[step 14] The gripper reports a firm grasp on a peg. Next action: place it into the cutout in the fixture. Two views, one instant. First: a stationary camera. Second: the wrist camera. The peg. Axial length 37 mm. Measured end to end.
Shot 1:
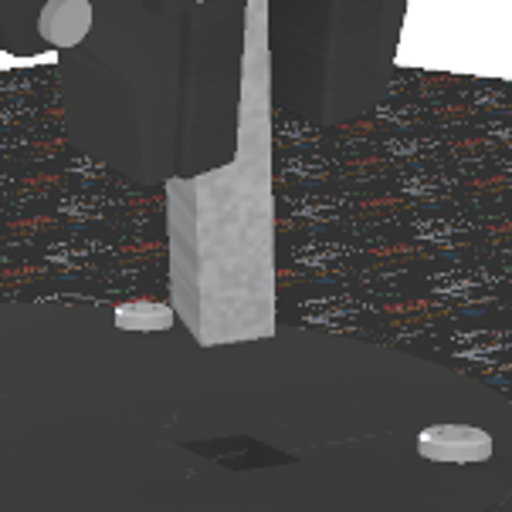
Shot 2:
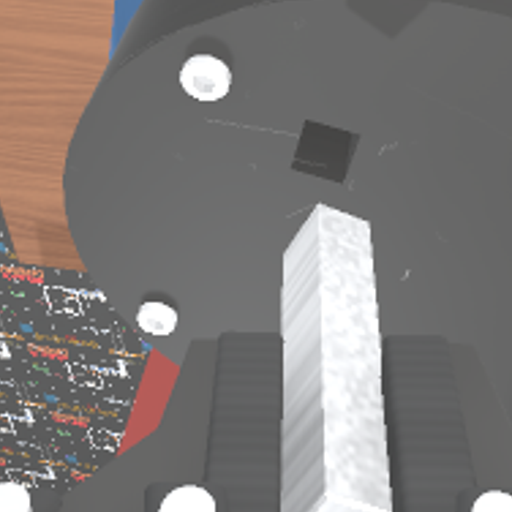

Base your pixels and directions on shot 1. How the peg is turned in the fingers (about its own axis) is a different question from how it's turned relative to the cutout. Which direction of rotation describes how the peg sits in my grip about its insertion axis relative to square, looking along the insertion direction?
Clockwise

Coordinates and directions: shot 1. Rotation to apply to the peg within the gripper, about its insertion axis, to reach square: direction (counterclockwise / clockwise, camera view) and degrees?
counterclockwise, 25°

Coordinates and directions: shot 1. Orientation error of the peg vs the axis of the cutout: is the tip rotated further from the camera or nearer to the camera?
Further

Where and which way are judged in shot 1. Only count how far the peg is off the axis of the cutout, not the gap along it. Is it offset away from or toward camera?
Toward

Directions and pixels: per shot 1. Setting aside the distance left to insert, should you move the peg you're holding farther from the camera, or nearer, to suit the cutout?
Farther

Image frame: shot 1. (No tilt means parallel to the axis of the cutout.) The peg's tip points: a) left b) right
b

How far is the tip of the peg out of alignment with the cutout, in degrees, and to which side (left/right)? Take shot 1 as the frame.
2 degrees, right

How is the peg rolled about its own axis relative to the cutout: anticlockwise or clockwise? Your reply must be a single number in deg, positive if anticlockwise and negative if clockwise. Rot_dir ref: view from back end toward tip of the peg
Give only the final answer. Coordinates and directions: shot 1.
-14

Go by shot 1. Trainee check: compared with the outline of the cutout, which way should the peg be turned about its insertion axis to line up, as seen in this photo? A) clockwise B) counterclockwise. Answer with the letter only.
B
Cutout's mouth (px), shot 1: [239, 452]
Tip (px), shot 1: [222, 323]
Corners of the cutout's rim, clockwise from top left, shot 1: [176, 443], [245, 434], [305, 461], [233, 471]
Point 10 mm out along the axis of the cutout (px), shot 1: [241, 356]
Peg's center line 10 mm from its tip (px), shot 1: [219, 231]
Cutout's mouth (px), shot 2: [324, 152]
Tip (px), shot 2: [325, 236]
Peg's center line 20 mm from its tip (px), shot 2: [330, 376]
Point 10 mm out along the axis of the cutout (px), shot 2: [313, 209]
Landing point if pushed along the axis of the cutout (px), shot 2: [340, 156]
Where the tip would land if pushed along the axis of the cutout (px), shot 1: [220, 455]

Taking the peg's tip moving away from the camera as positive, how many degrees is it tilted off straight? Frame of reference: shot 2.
8°

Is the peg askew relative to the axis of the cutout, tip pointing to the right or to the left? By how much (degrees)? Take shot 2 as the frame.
9° left

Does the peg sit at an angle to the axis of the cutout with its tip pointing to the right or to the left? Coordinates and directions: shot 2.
Left
